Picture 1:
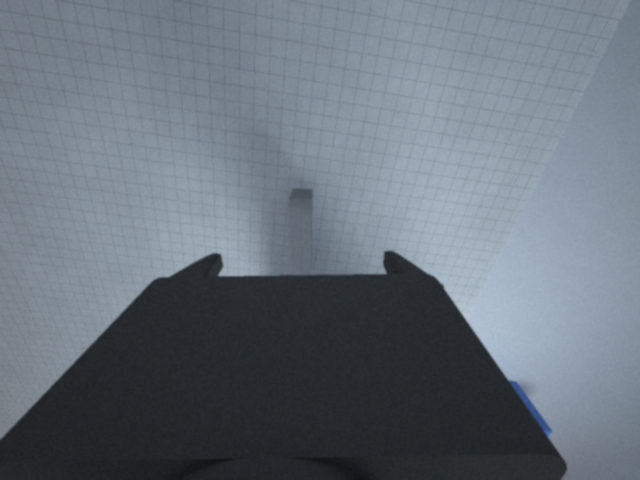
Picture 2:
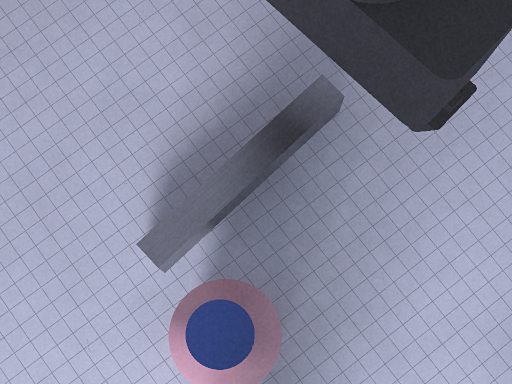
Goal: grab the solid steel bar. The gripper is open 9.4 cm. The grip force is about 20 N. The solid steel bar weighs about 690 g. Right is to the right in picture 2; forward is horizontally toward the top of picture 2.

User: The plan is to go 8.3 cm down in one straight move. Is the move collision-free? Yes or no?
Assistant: Yes
